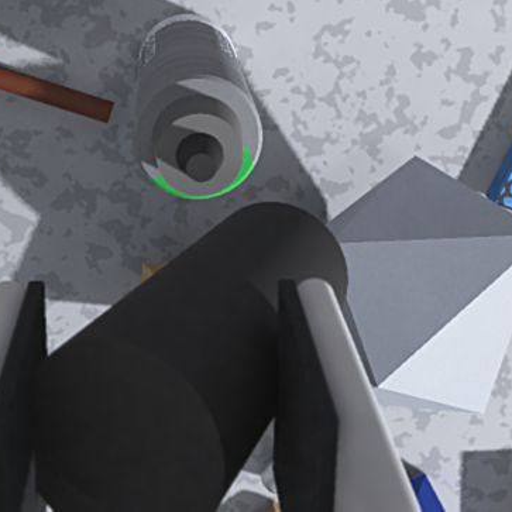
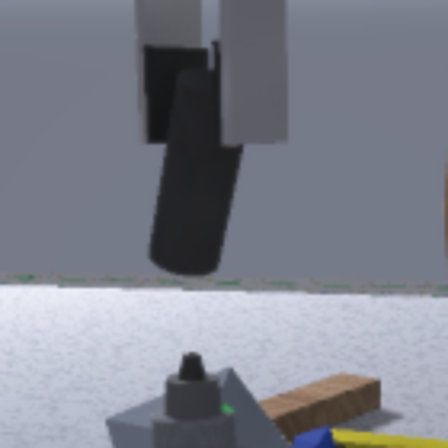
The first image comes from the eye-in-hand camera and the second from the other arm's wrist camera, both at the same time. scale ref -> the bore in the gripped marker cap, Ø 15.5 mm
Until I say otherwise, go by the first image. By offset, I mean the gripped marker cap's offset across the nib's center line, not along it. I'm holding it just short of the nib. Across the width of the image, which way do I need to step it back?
To the left.
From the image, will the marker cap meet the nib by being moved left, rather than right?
Yes
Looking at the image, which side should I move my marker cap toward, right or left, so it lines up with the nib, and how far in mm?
Left, 6.8 mm
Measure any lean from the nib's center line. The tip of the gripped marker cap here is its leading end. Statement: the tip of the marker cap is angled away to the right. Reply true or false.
true
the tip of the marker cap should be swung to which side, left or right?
left
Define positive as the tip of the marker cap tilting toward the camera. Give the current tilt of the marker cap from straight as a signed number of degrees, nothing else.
-11
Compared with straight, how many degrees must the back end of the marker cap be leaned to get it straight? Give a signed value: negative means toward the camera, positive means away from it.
+11°
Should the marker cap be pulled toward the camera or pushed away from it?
pulled
